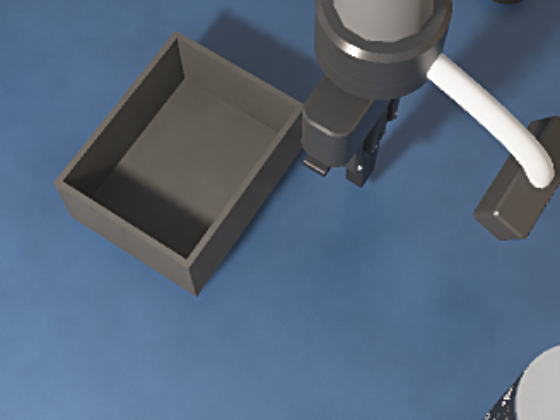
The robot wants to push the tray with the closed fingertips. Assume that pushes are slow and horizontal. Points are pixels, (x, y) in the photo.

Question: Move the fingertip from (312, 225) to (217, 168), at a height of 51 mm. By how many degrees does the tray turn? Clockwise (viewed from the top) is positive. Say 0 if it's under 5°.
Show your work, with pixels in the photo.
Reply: In the photo, it goes mostly left.
The center of mass is at (186, 166). Projected to the push's height, it's at (182, 147).
The push's line passes through the center of mass.
Pushing left, through the center of mass, slides it with almost no turn.
Answer: 0
